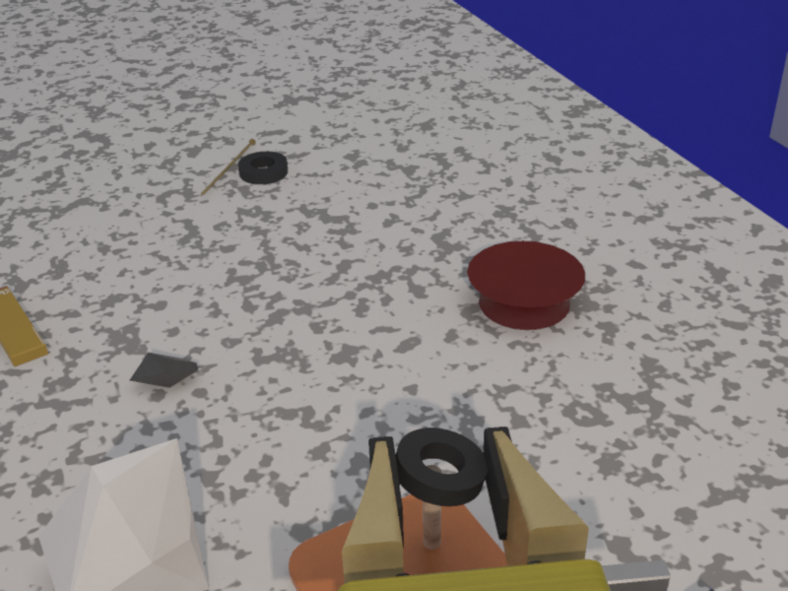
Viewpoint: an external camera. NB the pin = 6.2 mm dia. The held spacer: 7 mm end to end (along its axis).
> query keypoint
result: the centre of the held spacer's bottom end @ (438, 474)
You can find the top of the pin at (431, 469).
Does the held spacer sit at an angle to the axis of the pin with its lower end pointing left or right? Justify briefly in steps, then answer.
Lower end at (438, 474)
10 mm back along its center line: (444, 449)
If it were straight, that would be at (438, 450)
The difference has a component of 7.0 px right
At about 3.31 px/mm, that's 7.0 / 3.31 = 2.1 mm
Its rear end leans asin(2.1 / 10) = 12° that way, so its lower end points left
So: Left
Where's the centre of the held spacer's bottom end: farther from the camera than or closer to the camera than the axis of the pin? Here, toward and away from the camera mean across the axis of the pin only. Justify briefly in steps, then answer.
Lower end at (438, 474), pin at (431, 469)
Gap along the axis ≈ 10.1 mm
Pushed straight on, it lands at (438, 497)
Its miss has a component of 27.7 px closer to the camera
Scale that way ≈ 2.31 px/mm
Offset = 27.7 / 2.31 = 12.0 mm
So: Closer
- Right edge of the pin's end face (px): (438, 469)
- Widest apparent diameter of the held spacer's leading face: 92 px
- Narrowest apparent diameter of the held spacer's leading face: 60 px
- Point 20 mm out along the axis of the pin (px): (431, 423)
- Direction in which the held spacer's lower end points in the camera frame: [-0.19, 0.84, 0.51]
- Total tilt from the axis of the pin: 13°
